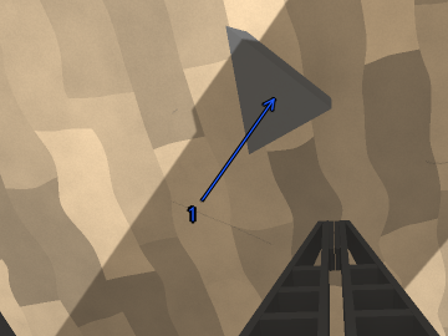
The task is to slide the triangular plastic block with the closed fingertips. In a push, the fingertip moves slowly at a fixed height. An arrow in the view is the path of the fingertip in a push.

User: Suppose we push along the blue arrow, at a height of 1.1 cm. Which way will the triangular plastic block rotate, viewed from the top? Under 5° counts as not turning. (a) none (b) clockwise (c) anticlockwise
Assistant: c
